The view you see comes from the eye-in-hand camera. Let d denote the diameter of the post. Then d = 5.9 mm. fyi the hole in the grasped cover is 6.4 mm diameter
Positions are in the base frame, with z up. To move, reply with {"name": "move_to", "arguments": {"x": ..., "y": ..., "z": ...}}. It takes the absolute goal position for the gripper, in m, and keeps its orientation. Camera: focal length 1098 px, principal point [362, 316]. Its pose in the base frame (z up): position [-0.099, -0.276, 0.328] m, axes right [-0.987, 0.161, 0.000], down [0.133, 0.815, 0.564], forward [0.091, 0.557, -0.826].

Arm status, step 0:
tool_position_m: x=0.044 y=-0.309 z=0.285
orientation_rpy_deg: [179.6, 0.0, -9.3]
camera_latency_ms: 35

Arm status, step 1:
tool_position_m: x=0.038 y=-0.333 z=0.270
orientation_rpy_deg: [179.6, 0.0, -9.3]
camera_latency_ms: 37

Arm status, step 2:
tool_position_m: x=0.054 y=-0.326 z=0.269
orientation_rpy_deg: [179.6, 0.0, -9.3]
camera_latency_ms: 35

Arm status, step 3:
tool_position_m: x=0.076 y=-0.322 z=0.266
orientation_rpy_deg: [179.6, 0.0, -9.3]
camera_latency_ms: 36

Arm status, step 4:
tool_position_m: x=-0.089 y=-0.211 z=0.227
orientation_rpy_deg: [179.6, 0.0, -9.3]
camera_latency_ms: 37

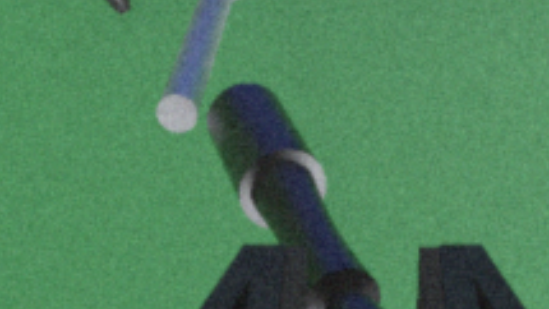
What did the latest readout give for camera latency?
37 ms
